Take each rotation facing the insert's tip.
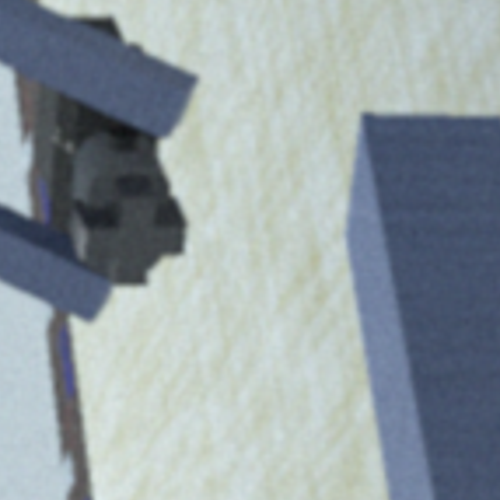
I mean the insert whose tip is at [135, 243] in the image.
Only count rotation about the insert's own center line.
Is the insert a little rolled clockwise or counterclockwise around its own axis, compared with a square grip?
Counterclockwise

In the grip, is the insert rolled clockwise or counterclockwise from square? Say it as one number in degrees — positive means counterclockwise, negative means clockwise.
16.1

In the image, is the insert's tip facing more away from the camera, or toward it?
Toward
